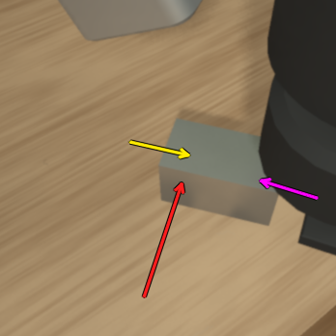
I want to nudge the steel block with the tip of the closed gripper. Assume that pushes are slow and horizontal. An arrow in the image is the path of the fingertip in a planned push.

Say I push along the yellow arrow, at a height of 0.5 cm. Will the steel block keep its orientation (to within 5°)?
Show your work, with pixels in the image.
The push goes from (130, 142) to (188, 155).
In the image, it goes mostly right.
The center of mass is at (222, 172). Projected to the push's height, it's at (221, 184).
The push's line passes above the center of mass.
Pushing right, above the center of mass, turns it clockwise.
Answer: No.
